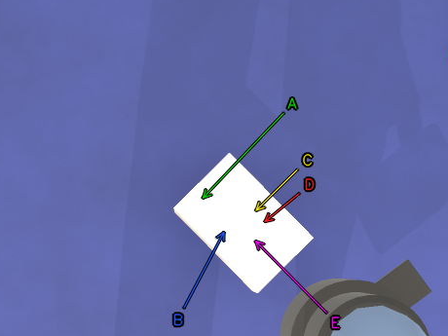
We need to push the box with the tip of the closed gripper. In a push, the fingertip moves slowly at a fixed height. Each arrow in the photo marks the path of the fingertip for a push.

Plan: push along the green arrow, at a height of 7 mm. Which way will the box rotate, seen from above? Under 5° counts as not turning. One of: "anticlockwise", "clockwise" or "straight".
anticlockwise
